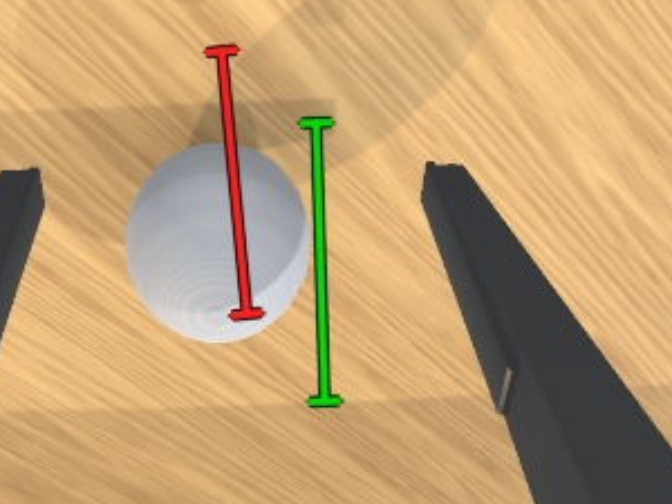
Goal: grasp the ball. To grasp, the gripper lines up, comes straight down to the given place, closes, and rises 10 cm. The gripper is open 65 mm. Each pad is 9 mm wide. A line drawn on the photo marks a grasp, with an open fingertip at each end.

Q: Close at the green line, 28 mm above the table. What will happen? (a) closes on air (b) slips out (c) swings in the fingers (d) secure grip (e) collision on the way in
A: a
